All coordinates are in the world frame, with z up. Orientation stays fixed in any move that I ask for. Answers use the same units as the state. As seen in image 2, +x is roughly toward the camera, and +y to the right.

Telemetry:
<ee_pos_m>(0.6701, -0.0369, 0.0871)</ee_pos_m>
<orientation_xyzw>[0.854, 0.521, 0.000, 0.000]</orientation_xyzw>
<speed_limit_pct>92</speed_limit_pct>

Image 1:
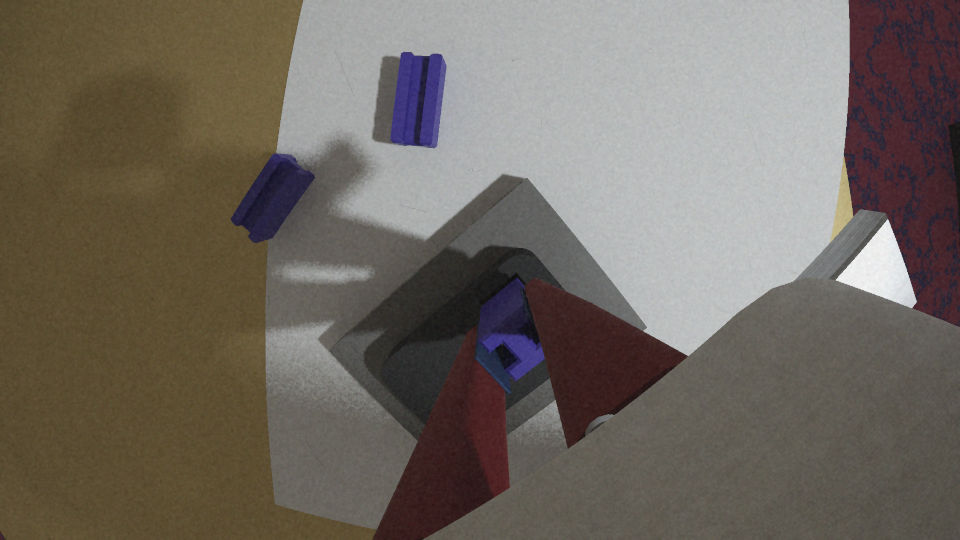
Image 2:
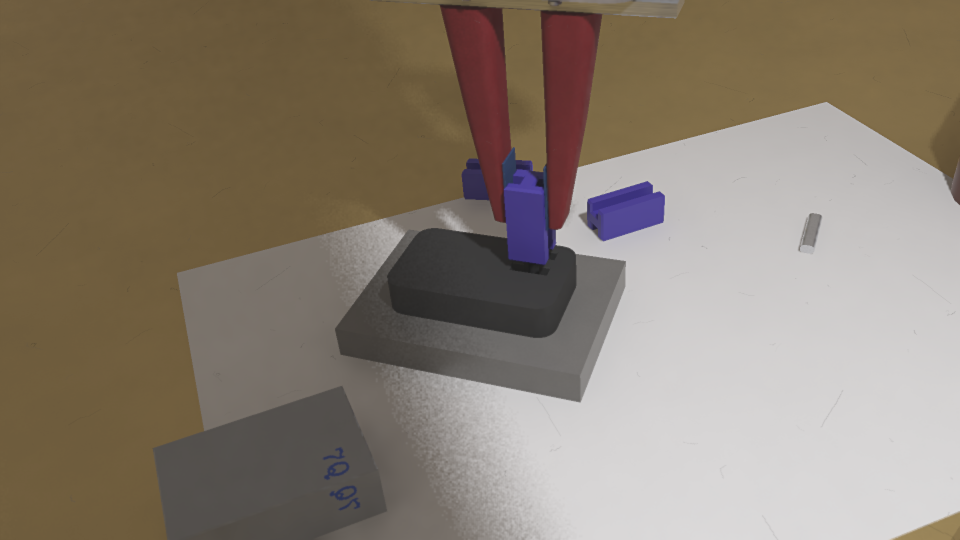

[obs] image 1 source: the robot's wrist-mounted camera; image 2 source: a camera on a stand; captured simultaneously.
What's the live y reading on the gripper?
-0.0369
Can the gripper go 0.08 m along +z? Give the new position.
(0.6701, -0.0369, 0.1671)
